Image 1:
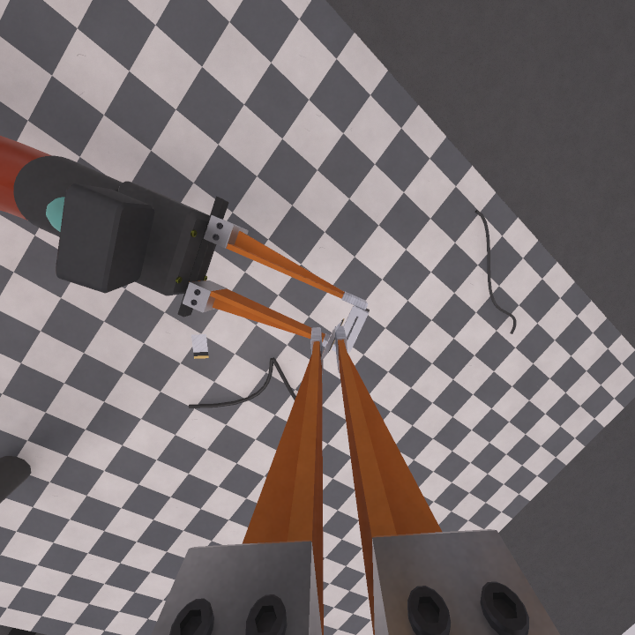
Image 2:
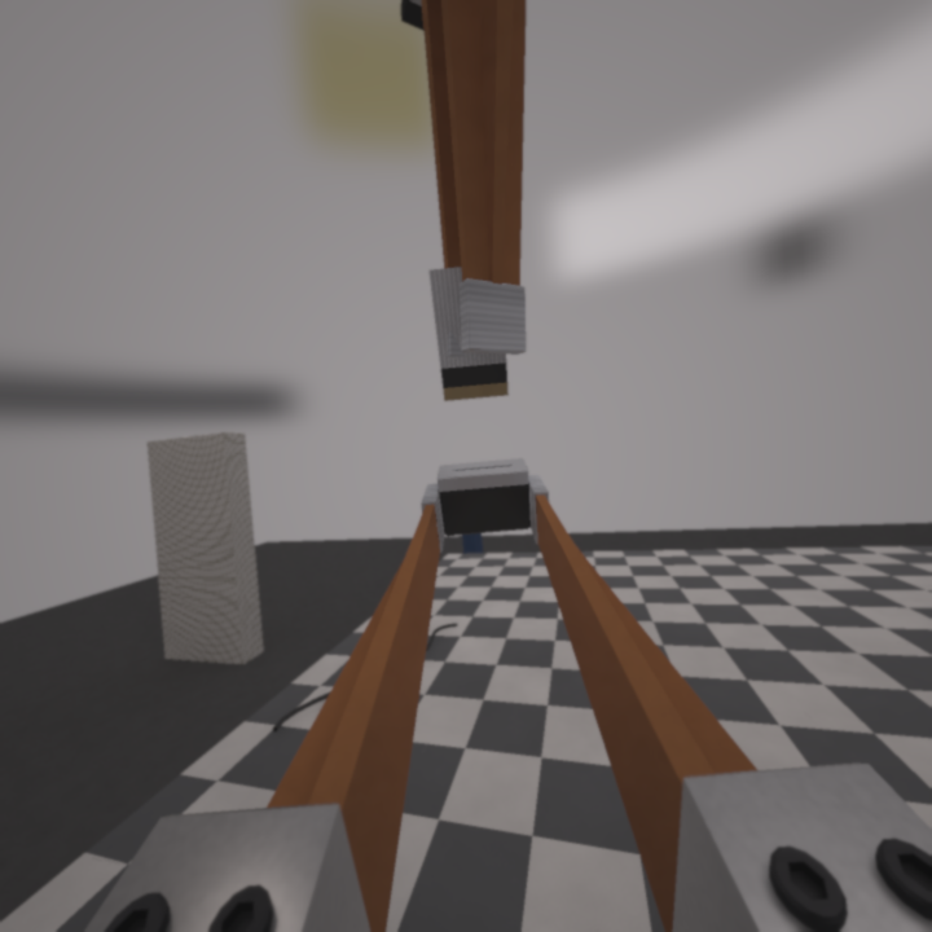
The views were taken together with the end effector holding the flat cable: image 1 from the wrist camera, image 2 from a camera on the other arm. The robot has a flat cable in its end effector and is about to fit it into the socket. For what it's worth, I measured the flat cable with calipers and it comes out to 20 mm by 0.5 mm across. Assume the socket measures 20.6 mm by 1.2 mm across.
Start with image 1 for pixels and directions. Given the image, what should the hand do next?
Shift the flat cable 5.4 mm right and 2.2 mm down in the image. Then slide it straight in.

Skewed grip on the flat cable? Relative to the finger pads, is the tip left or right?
right

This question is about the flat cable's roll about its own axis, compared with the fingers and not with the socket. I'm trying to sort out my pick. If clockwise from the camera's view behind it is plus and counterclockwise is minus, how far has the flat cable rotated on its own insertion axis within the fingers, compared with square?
27°

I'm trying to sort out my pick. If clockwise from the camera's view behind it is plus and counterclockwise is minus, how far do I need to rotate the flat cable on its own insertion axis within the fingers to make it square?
-27°

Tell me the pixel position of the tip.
(337, 333)

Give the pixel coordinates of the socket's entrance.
(351, 329)

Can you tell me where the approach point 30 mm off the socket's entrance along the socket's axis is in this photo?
(345, 339)

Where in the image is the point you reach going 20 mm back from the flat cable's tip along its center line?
(331, 341)

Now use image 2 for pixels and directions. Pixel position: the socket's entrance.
(482, 467)

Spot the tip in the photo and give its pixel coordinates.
(476, 398)

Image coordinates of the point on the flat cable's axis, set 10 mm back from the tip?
(473, 365)

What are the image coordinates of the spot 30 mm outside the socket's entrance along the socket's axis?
(474, 382)

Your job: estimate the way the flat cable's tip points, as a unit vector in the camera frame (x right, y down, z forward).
[0.09, 0.92, 0.37]

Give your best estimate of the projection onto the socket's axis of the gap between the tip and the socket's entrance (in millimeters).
26.3

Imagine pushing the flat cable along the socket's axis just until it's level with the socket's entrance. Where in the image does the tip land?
(483, 474)

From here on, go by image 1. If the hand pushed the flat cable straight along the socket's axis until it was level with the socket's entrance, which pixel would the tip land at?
(343, 326)
